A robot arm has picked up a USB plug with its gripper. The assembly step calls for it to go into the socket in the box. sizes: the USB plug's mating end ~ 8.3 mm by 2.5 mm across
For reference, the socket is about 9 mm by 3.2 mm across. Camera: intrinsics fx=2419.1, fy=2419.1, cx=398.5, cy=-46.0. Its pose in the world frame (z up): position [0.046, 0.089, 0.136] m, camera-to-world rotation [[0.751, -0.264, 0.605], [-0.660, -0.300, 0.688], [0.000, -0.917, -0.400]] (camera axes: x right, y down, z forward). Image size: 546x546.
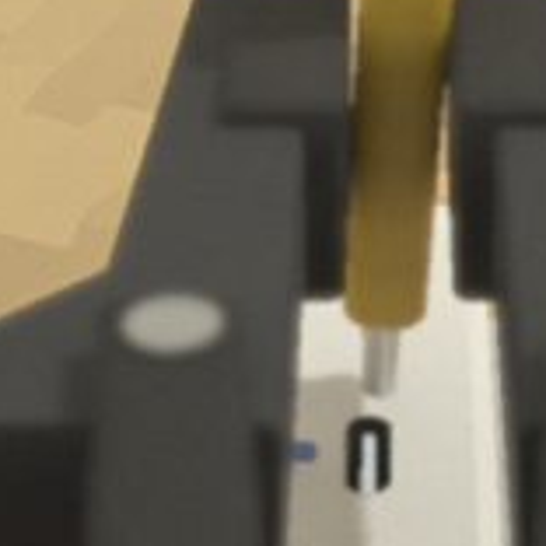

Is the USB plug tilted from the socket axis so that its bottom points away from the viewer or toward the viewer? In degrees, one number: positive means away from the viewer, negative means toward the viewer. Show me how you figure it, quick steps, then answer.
Bottom at (378, 364)
20 mm back along its center line: (396, 114)
If it were straight, that would be at (377, 104)
The difference has a component of 8.7 px toward the viewer
At about 7.03 px/mm, that's 8.7 / 7.03 = 1.2 mm
Its top leans asin(1.2 / 20) = 3° that way, so its bottom points away from the viewer
Answer: 3

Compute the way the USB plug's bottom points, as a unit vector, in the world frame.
[0.00, 0.09, -1.00]

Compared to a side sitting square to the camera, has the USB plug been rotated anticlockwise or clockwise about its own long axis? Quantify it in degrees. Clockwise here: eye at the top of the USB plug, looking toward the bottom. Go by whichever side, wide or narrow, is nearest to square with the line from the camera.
Anticlockwise, 2 deg

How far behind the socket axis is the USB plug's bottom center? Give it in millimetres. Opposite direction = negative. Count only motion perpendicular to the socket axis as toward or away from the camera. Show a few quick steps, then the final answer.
Bottom at (378, 364), socket at (368, 453)
Gap along the axis ≈ 3.0 mm
Pushed straight in, it lands at (379, 401)
Its miss has a component of 52.8 px away from the viewer
Scale that way ≈ 8.5 px/mm
Offset = 52.8 / 8.5 = 6.2 mm
Answer: 6.2

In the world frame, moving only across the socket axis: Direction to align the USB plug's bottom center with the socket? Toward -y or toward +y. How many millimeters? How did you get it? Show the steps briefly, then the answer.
Move to the right ≈ -0.7 mm, along [0.76, -0.65, 0.00]
Move away from the viewer ≈ -6.2 mm, along [0.65, 0.76, 0.00]
y: -0.7 × -0.65 + -6.2 × 0.76 = -4.3 mm
Answer: -y, 4.3 mm

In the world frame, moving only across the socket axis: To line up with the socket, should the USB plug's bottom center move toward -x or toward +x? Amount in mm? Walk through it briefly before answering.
Move to the right ≈ -0.7 mm, along [0.76, -0.65, 0.00]
Move away from the viewer ≈ -6.2 mm, along [0.65, 0.76, 0.00]
x: -0.7 × 0.76 + -6.2 × 0.65 = -4.6 mm
Answer: -x, 4.6 mm
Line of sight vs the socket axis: 55 deg
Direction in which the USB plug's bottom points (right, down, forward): [-0.06, 0.89, 0.45]
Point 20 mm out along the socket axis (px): (367, 191)
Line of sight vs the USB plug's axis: 53 deg
